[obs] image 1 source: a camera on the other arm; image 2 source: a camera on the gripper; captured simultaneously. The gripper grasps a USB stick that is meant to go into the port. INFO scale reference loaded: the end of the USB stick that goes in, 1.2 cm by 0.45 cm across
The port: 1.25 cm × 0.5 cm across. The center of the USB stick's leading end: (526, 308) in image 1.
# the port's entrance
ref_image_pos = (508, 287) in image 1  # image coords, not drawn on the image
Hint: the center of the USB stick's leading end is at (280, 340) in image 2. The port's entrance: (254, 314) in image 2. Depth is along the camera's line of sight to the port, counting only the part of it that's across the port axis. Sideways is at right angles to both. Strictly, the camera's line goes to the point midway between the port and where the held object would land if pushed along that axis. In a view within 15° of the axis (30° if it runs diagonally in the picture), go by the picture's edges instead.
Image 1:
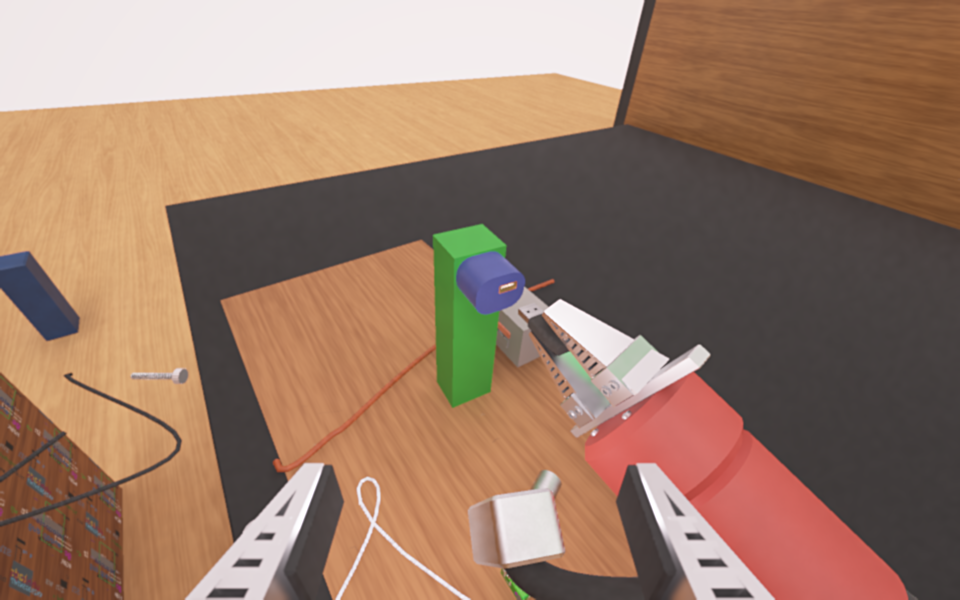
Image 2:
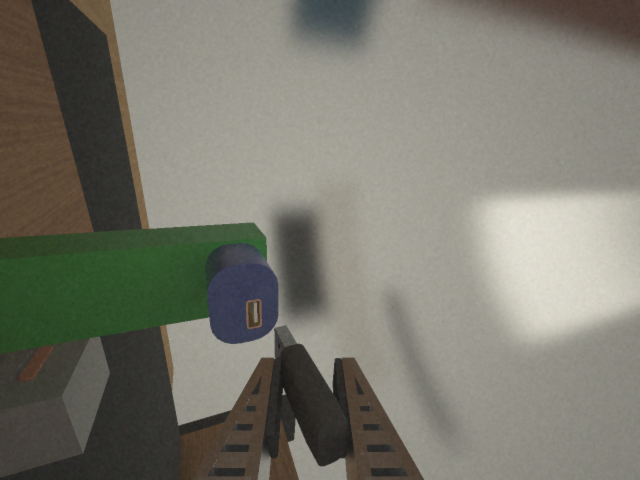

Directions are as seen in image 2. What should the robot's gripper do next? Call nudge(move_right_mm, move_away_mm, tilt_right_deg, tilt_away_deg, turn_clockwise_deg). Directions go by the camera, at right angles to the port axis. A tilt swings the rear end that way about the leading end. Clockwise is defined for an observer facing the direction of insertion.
nudge(-5.4, 3.3, -2, 0, 0)

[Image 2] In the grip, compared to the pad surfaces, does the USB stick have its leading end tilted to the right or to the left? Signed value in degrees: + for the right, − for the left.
-23

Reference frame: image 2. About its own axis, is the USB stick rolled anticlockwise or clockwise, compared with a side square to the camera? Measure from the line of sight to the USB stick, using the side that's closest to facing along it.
clockwise

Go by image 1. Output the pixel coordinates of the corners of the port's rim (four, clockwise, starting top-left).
(500, 286), (516, 281), (515, 288), (499, 292)

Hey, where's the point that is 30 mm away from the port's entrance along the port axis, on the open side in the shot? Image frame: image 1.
(534, 314)

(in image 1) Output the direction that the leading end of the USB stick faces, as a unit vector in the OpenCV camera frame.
[-0.49, -0.54, 0.69]

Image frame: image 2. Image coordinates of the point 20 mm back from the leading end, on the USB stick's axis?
(301, 382)

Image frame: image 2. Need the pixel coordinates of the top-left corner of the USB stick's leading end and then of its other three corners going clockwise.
(273, 327), (286, 324), (286, 353), (274, 356)

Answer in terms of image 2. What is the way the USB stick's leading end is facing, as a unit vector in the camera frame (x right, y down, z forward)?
[-0.39, -0.29, 0.87]

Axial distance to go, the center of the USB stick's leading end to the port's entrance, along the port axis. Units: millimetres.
27 mm

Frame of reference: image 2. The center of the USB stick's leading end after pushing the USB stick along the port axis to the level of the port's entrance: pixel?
(263, 303)

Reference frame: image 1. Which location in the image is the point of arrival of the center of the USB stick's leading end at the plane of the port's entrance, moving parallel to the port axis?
(502, 284)

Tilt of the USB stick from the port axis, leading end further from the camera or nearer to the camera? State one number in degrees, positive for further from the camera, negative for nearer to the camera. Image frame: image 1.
1
